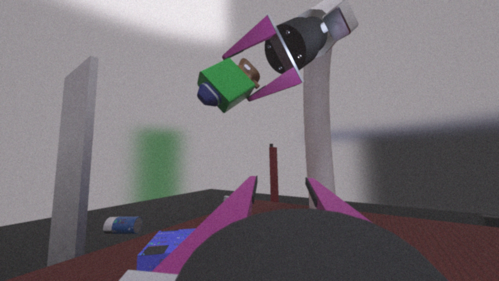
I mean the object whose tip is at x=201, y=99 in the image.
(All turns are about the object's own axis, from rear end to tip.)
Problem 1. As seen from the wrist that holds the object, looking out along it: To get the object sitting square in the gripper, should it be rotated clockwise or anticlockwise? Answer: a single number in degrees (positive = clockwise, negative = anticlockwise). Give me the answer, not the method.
-20
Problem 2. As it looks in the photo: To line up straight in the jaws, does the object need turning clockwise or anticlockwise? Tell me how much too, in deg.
20 deg clockwise
